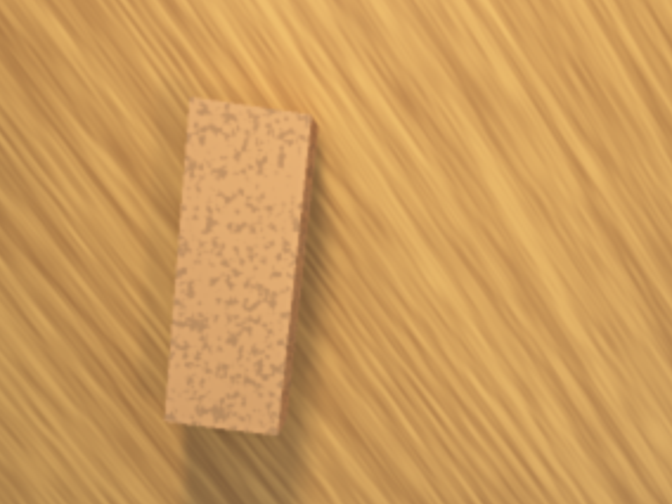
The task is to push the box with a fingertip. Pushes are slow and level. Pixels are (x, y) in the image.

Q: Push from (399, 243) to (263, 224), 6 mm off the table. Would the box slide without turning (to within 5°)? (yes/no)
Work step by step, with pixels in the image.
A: In the image, it goes mostly left.
The center of mass is at (242, 272).
The push's line passes above the center of mass.
Pushing left, above the center of mass, turns it counterclockwise.
Answer: no
